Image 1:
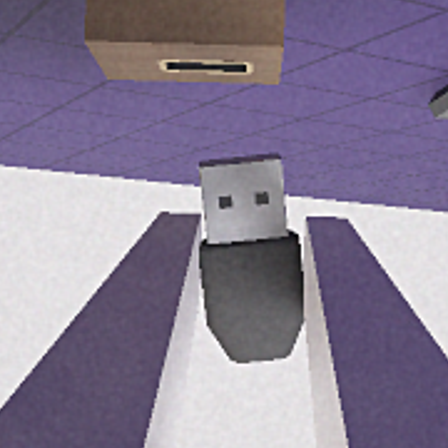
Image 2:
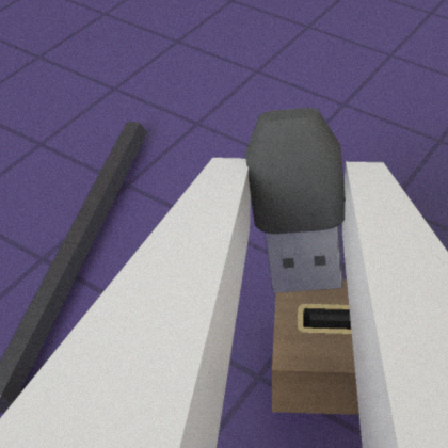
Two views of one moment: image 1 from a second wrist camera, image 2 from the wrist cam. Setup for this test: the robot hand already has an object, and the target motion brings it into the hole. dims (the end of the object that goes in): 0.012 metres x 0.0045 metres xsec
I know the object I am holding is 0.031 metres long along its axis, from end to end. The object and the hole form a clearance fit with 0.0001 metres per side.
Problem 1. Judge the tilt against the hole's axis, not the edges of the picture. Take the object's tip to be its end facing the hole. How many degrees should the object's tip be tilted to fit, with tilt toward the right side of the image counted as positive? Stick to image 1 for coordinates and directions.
8°

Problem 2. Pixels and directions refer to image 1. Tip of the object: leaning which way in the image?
Left

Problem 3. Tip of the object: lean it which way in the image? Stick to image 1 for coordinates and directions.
Right

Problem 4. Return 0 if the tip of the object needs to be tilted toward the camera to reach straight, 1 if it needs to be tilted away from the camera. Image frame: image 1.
1

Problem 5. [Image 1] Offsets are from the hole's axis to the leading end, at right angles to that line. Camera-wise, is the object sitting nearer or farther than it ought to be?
nearer

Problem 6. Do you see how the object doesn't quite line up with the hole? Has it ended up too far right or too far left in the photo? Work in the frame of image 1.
It's ended up too far right.

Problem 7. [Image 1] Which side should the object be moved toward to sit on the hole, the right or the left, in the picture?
left
